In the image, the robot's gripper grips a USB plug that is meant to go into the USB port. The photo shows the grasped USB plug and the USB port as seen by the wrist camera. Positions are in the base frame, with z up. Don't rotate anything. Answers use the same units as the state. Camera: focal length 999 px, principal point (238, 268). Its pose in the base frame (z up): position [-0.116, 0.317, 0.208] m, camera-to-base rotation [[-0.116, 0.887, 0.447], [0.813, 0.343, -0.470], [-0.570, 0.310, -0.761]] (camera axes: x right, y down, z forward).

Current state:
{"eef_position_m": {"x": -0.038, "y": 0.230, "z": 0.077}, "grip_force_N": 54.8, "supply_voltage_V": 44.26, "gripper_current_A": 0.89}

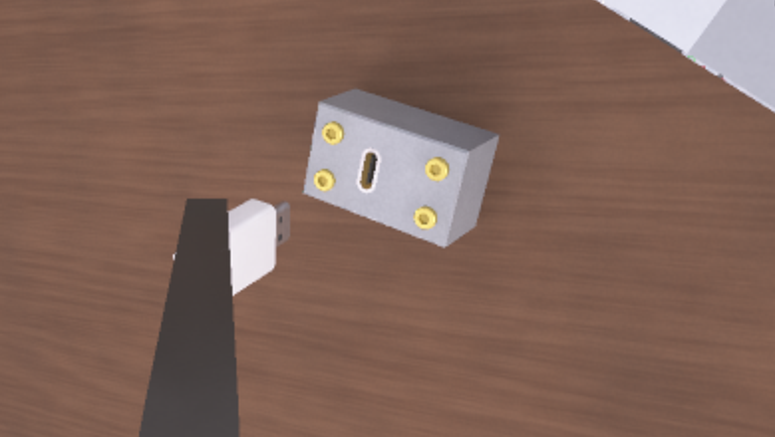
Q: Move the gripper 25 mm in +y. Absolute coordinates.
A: {"x": -0.038, "y": 0.255, "z": 0.077}
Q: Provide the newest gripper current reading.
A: 0.89 A
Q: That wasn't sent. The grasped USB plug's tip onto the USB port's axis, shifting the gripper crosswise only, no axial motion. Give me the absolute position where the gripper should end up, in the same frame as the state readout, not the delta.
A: {"x": -0.037, "y": 0.227, "z": 0.077}
